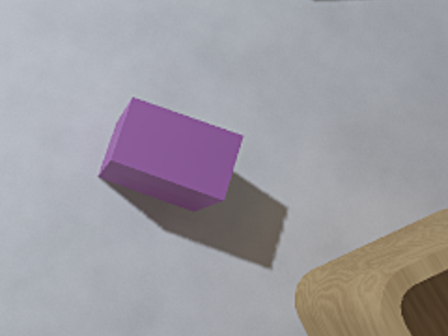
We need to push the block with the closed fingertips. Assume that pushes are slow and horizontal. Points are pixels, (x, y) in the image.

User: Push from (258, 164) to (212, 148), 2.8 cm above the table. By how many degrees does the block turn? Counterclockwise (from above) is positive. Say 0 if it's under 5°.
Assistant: 16
